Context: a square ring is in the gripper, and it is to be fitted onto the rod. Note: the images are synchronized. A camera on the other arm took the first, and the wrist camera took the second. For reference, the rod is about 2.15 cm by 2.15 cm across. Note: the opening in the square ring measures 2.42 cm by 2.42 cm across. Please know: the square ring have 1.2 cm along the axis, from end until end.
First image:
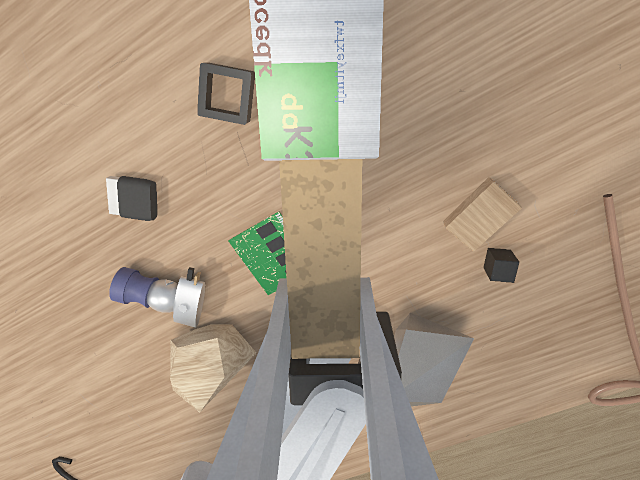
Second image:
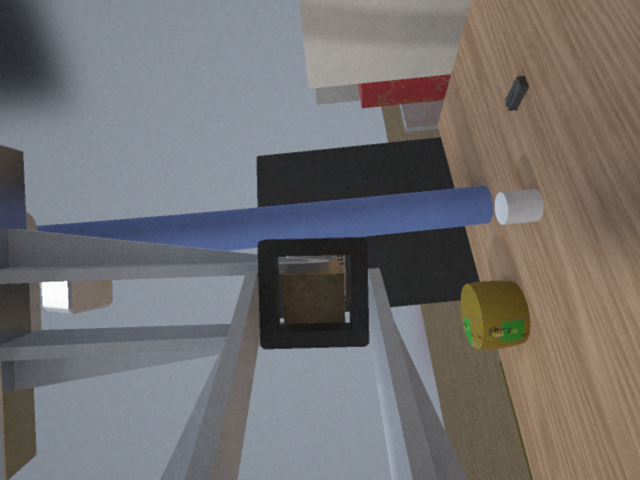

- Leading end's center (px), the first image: (343, 339)
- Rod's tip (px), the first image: (325, 337)
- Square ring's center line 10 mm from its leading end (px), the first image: (343, 363)
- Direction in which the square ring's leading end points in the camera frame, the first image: [-0.02, -0.91, -0.41]
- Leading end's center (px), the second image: (314, 288)
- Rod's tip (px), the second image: (314, 305)
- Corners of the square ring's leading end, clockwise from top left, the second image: (262, 239), (363, 236), (365, 337), (265, 340)
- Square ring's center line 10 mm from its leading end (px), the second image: (313, 292)
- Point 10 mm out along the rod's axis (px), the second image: (313, 310)
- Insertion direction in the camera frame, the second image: [-0.01, -0.03, 1.00]
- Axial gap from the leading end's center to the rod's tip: 0.1 cm
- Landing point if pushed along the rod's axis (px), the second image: (314, 288)
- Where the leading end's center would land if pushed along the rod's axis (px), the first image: (343, 337)

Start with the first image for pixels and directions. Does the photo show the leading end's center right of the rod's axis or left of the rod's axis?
Right

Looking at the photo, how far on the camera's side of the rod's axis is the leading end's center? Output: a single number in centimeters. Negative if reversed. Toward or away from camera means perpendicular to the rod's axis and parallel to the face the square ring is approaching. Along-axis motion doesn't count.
0.0
